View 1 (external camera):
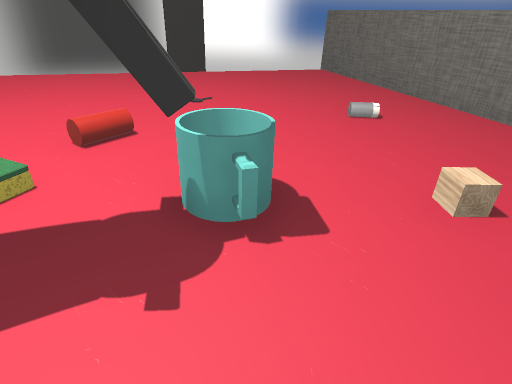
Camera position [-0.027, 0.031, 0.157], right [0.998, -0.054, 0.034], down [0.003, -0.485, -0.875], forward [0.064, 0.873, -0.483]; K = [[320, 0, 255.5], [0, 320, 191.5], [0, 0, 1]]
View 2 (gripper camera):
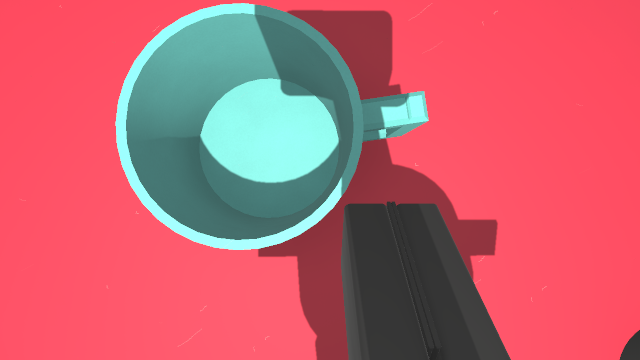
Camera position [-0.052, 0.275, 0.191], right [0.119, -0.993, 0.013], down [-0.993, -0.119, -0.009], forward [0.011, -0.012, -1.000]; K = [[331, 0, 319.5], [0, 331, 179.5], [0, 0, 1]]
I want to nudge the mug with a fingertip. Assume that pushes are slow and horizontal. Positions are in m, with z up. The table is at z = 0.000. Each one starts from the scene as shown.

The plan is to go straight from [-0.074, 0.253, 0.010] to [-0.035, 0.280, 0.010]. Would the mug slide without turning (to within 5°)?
No

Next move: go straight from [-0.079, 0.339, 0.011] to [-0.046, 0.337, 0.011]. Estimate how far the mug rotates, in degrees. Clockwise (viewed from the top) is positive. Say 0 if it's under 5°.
25

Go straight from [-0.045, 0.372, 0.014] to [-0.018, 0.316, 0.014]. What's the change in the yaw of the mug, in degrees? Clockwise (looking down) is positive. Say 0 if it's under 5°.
12

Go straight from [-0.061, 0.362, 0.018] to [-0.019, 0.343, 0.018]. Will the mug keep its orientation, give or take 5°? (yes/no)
no

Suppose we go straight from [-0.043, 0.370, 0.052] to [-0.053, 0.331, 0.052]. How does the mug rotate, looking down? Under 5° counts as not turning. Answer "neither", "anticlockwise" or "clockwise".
anticlockwise

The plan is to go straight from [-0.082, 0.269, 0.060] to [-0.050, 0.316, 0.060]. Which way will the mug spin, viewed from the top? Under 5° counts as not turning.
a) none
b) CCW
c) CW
c

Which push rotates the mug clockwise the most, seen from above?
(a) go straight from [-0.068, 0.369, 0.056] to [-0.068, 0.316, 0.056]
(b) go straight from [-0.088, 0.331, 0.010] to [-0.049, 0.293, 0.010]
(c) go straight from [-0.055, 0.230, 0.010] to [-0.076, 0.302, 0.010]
(c)
